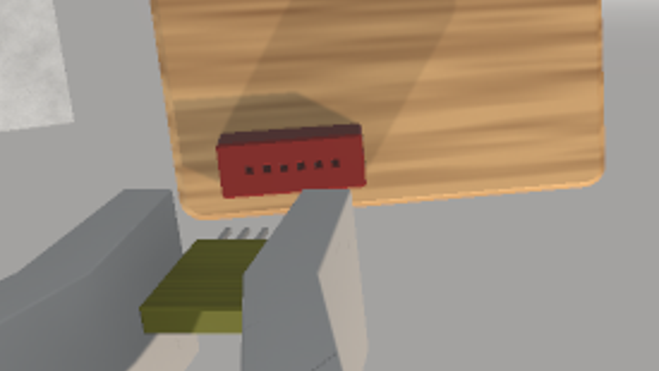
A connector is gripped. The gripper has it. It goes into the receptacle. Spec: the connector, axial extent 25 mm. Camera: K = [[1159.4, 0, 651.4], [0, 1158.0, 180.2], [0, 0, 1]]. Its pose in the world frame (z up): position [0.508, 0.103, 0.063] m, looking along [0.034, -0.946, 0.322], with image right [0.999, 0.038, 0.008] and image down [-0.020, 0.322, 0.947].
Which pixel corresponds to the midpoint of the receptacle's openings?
[292, 166]
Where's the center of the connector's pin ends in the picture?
[275, 230]
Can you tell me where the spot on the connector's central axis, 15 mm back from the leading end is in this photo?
[239, 280]
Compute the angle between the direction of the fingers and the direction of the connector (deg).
0 degrees
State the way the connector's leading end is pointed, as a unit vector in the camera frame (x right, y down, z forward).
[0.00, -0.38, 0.92]
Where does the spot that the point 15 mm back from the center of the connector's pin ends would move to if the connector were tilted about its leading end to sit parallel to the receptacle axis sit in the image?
[268, 271]
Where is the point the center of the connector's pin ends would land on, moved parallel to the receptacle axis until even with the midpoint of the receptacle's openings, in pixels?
[282, 182]
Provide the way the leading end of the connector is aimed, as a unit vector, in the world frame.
[0.04, -1.00, -0.07]
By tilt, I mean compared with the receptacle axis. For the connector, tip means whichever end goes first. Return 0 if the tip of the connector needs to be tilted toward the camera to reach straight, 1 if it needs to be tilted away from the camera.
1
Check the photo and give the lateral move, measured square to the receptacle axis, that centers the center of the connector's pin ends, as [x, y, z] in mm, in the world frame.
[1.7, -0.4, -2.5]
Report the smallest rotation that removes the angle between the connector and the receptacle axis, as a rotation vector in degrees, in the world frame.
[-4, 1, -14]
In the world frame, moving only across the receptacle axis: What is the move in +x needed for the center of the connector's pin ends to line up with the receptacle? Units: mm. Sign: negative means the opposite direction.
1.7
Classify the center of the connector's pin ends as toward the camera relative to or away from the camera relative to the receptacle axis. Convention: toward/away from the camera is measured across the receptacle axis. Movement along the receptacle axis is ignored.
Away
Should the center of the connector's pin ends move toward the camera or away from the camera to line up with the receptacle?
Toward
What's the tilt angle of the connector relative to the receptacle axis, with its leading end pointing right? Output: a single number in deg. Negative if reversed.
13
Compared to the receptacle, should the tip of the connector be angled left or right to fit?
Left.
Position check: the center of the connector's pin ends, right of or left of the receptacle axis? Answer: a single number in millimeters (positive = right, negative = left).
-1.1
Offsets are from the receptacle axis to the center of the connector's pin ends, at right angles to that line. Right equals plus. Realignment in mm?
1.1 mm
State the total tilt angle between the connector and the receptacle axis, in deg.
15 degrees
